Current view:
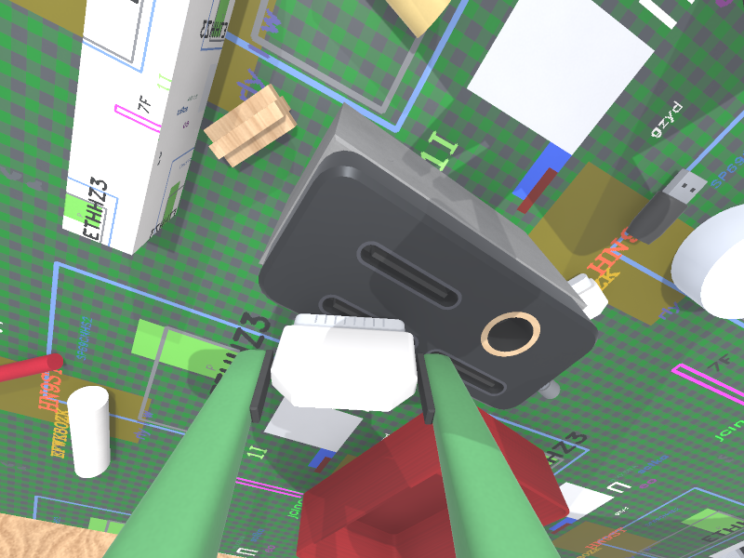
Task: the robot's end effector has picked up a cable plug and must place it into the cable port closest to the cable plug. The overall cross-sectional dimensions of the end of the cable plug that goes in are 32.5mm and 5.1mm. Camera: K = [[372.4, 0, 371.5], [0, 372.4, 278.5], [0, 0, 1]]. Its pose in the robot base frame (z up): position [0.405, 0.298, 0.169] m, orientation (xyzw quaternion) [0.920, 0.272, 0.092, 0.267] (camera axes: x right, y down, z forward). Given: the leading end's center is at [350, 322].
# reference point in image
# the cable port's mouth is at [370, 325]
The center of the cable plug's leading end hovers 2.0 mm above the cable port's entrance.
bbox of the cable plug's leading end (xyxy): [296, 312, 404, 332]
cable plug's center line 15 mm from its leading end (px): [346, 359]
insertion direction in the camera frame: [-0.02, -0.54, 0.84]
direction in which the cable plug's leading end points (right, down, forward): [0.02, -0.56, 0.83]
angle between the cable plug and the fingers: 3°
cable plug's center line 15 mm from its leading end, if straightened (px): [348, 358]
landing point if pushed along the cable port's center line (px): [350, 318]
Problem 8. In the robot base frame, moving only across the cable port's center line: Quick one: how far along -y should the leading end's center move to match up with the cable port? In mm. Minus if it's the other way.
-1.1
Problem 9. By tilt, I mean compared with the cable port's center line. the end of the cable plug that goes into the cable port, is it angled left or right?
right
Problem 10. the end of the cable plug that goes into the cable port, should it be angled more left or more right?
left
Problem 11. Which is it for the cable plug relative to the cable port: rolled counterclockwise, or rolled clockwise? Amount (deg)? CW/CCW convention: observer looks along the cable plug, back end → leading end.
30° counterclockwise
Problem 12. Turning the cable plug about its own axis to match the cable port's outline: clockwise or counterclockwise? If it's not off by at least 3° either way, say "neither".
clockwise
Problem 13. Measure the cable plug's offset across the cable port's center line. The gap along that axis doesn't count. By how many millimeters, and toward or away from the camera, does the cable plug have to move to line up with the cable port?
2.6 mm away from the camera.
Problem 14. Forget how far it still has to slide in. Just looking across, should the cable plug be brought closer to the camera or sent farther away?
farther away
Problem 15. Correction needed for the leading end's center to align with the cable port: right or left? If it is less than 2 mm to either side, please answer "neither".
right
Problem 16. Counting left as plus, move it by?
-6.2 mm
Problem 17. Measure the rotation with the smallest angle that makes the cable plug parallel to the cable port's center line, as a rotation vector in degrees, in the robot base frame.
[-2, 1, 0]
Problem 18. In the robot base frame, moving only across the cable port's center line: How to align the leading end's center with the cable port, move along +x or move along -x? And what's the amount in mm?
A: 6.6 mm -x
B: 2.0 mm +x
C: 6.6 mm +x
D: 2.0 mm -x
C
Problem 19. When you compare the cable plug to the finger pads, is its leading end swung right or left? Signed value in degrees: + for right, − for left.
3
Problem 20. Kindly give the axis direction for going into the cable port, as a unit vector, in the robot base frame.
[0.00, 0.00, -1.00]
